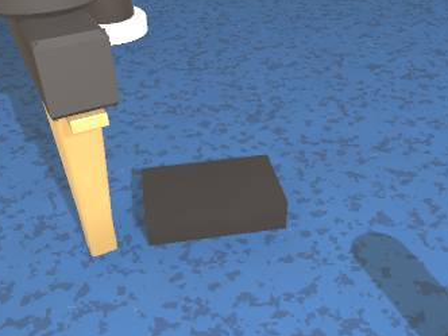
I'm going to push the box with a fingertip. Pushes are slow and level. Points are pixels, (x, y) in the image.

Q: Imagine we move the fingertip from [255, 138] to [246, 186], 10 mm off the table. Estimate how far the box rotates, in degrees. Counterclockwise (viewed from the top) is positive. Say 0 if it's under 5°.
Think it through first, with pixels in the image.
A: In the image, it goes mostly down.
The center of mass is at [211, 197].
The push's line passes right of the center of mass.
Pushing down, right of the center of mass, turns it clockwise.
Answer: -24
